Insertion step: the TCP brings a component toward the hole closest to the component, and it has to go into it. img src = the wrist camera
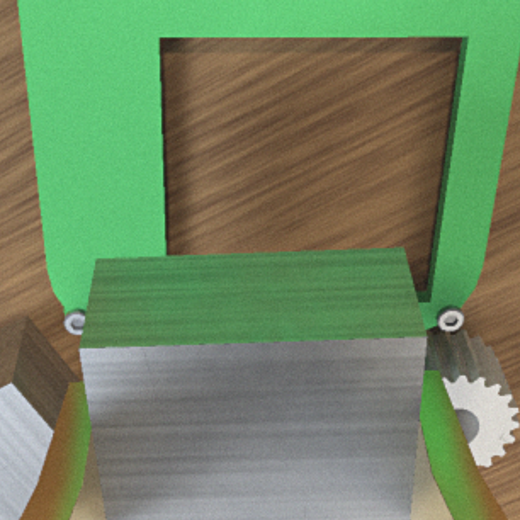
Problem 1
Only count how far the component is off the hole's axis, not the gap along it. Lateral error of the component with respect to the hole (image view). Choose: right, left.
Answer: Left
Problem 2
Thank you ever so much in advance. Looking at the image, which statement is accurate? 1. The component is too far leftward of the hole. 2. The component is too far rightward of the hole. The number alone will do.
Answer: 1
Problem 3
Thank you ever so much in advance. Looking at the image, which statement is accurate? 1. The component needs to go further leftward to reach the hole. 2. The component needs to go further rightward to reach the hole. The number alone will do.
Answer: 2
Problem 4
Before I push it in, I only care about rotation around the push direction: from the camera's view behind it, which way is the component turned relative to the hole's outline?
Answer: Counterclockwise
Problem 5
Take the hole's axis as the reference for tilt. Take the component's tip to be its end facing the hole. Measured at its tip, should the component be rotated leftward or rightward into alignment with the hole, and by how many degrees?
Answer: Leftward, 2°
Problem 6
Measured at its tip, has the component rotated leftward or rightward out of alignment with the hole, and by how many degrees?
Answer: Rightward, 2°
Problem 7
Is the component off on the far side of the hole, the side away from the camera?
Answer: Yes
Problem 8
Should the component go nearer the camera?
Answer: Yes
